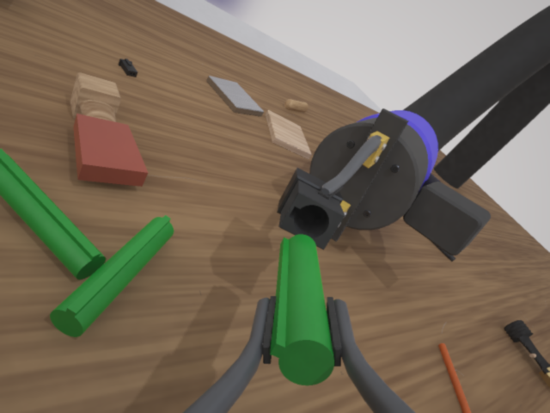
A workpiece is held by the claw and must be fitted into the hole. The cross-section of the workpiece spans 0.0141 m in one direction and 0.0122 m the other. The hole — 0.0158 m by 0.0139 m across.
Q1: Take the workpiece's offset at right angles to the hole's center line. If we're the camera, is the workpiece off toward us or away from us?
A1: away from us

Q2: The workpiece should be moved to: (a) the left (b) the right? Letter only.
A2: b

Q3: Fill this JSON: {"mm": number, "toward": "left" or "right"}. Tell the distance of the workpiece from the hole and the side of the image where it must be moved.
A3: {"mm": 5, "toward": "right"}

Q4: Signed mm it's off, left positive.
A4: 5 mm
